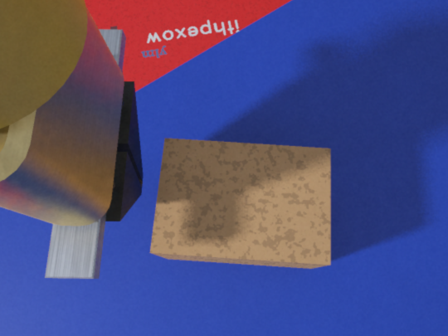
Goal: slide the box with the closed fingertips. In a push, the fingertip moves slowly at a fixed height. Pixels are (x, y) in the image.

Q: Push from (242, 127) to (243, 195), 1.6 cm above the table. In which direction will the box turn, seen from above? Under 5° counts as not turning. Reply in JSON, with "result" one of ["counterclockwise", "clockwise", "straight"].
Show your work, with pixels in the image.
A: In the image, it goes mostly down.
The center of mass is at (243, 207).
The push's line passes through the center of mass.
Pushing down, through the center of mass, slides it with almost no turn.
Answer: {"result": "straight"}
